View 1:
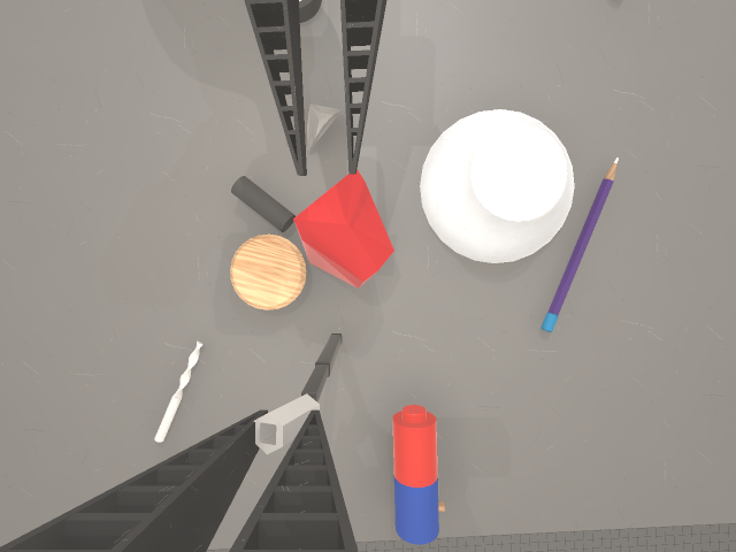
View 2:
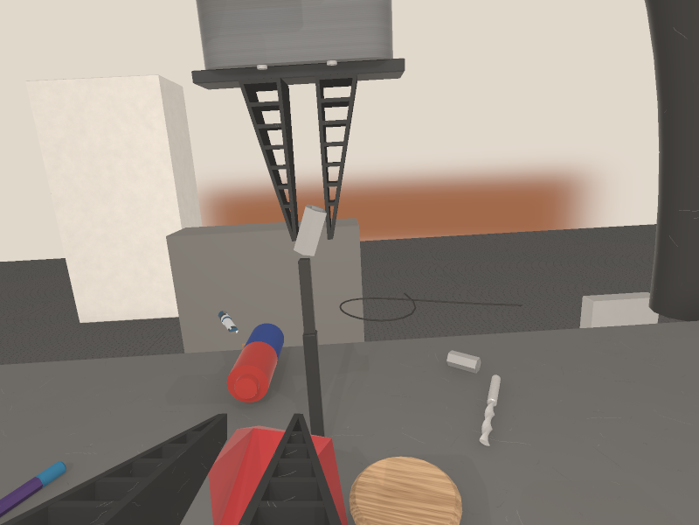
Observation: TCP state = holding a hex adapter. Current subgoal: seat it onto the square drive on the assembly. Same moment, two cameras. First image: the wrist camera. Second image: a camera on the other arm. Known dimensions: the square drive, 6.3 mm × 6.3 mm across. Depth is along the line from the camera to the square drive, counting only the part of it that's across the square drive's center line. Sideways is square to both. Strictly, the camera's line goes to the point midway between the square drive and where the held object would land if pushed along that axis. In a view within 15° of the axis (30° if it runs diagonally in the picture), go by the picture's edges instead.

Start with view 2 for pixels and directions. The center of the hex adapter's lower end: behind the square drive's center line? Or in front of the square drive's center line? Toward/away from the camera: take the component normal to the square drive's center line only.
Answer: behind

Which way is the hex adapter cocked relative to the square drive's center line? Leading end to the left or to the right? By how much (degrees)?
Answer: 19° left

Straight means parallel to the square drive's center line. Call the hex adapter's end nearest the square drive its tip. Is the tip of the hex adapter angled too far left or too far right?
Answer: Too far left

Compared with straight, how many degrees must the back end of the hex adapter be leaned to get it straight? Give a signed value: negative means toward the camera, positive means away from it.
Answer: +8°

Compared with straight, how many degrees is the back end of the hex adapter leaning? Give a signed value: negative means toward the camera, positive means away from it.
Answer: -8°
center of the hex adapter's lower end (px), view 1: (306, 410)
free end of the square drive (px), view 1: (308, 400)
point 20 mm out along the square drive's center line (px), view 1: (299, 420)
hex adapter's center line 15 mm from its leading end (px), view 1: (286, 422)
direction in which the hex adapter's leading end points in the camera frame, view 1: [0.35, 0.06, 0.94]
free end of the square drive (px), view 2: (304, 259)
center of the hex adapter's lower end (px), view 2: (304, 251)
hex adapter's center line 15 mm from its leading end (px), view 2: (311, 227)
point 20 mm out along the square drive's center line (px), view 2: (301, 224)
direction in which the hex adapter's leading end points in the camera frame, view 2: [-0.30, 0.90, 0.31]
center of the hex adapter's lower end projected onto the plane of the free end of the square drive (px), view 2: (305, 257)
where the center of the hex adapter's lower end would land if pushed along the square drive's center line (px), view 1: (308, 407)
